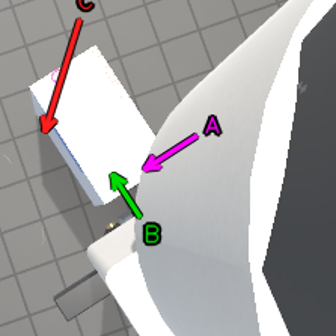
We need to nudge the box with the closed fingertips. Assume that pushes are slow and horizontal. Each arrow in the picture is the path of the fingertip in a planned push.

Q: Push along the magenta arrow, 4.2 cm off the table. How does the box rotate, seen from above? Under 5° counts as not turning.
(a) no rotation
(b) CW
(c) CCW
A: b
